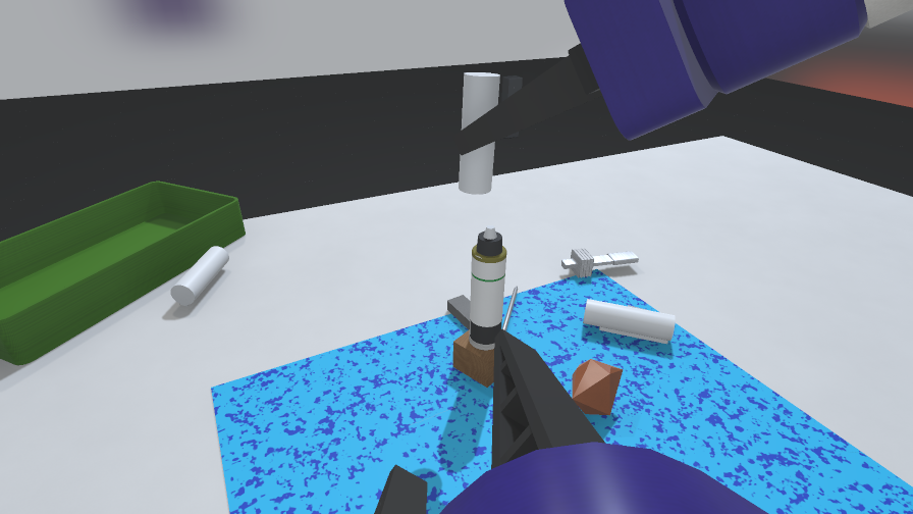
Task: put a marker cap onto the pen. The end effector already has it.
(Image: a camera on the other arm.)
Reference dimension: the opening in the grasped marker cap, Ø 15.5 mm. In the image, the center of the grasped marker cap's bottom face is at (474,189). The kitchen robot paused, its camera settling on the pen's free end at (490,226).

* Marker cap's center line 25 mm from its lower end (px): (477,142)
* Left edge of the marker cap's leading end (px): (458,188)
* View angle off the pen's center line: 63°
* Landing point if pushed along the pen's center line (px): (473,221)
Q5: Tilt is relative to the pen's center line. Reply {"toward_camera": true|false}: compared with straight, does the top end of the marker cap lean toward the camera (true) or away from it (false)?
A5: {"toward_camera": false}
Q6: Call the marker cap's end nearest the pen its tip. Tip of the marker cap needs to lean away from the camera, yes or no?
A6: Yes
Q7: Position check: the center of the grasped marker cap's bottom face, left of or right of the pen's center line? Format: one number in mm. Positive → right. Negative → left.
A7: -9
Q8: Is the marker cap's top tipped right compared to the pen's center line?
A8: Yes
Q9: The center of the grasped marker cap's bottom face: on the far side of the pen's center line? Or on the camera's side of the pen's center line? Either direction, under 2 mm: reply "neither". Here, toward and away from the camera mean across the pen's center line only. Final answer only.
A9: Far side
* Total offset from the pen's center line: 11 mm
